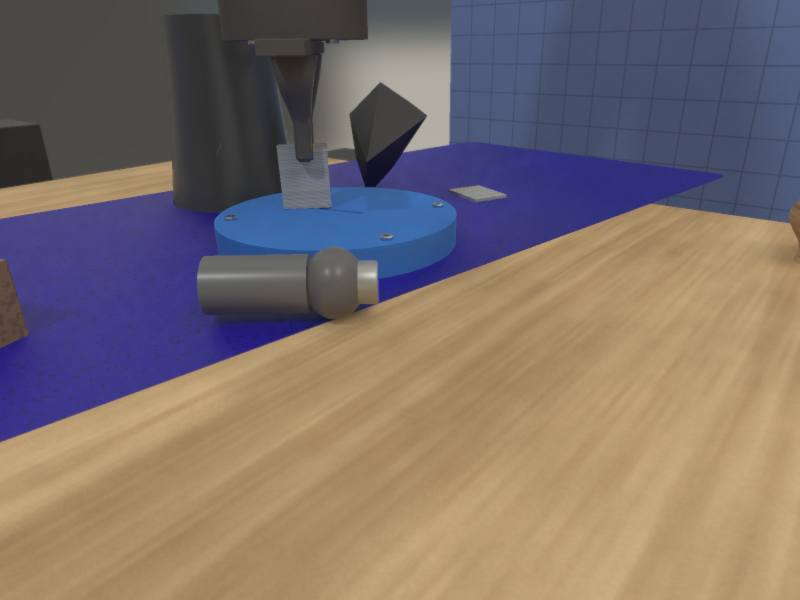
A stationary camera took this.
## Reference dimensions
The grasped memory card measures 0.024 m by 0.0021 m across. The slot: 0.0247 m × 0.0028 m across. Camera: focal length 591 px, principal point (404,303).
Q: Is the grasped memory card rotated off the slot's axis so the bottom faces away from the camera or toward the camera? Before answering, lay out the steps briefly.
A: If it were straight, the grasped memory card would be seen about 76° from end-on
It's seen about 73° from end-on
Its back end leans 76 - 73 = 3° toward the camera, so its bottom points away from the camera
Answer: away
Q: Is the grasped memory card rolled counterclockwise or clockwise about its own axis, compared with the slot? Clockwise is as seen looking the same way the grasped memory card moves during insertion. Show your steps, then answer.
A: Across its bottom, its midline runs from (284,209) to (331,207)
Matched to the slot, that would run from (288,205) to (328,210)
So it's rolled about 28° counterclockwise
Answer: counterclockwise
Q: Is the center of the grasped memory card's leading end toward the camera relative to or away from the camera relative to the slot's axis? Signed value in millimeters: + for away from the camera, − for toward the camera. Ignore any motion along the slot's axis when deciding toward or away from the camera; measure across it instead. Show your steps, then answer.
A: Bottom at (307,208), slot at (341,210)
Gap along the axis ≈ 0.3 mm
Pushed straight in, it lands at (307,208)
Its miss has a component of 3.4 px away from the camera
Scale that way ≈ 0.49 px/mm
Offset = 3.4 / 0.49 = 6.9 mm
Answer: 6.9
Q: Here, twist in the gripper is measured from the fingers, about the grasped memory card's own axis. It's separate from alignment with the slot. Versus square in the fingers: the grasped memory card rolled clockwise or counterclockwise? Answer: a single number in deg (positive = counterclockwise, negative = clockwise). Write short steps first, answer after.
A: Across its bottom, its midline runs from (284,209) to (331,207)
Square in the fingers, that would run from (284,209) to (331,207)
So it's rolled about 0°
Answer: 0
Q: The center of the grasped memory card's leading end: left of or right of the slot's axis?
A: left
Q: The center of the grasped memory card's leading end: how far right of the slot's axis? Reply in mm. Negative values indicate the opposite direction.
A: -16.8
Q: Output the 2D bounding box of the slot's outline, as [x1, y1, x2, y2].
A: [319, 207, 364, 213]
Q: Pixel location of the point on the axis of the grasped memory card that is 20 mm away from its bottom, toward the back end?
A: (304,168)
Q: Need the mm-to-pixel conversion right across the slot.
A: 2.0
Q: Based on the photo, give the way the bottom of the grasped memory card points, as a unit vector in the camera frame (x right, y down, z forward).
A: [0.02, 0.90, 0.44]
